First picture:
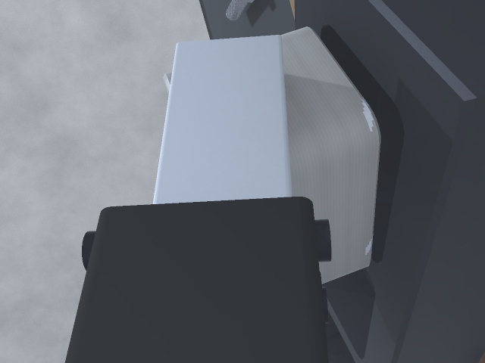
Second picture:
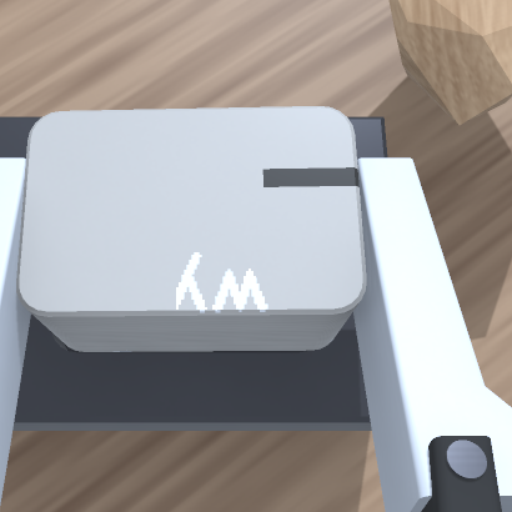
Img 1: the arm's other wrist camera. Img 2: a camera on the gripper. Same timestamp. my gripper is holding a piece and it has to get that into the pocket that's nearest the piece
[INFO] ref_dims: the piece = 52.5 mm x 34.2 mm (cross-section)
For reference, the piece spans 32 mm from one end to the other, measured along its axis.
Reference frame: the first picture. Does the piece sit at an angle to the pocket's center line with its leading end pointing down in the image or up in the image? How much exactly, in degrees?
0°

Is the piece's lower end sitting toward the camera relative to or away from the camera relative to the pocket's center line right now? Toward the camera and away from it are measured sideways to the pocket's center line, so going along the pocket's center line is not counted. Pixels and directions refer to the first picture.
Toward

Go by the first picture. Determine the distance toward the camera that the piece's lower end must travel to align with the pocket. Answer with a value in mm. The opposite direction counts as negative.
-1.8

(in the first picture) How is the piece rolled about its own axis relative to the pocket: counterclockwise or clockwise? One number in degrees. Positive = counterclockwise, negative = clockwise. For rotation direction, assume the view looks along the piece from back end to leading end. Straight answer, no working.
0

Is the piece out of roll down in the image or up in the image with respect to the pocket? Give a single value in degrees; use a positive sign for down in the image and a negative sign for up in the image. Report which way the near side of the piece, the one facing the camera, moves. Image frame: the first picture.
0

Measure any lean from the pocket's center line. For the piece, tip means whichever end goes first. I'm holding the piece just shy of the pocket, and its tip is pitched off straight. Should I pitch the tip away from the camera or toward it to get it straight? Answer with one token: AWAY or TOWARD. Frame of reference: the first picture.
AWAY

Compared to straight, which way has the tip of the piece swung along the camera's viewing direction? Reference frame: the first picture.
Toward the camera
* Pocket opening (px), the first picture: (352, 152)
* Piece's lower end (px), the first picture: (340, 154)
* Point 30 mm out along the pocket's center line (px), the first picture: (229, 196)
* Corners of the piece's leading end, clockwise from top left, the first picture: (306, 20), (382, 123), (370, 269), (315, 173)
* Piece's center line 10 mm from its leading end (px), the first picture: (299, 169)
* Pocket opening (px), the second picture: (188, 264)
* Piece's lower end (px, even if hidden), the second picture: (197, 263)
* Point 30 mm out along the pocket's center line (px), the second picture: (187, 217)
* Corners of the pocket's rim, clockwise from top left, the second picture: (59, 182), (317, 182), (327, 352), (48, 352)
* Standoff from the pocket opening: 3.4 mm
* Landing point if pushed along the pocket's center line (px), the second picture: (197, 267)
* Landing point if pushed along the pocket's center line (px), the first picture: (354, 149)

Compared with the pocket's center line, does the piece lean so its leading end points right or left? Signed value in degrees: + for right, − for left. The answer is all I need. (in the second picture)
2

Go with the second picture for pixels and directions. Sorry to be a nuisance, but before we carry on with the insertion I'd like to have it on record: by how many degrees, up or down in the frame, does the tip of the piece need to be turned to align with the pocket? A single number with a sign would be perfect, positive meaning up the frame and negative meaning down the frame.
+2°

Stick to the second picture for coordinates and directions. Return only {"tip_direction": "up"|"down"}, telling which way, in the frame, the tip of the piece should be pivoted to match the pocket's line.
{"tip_direction": "up"}
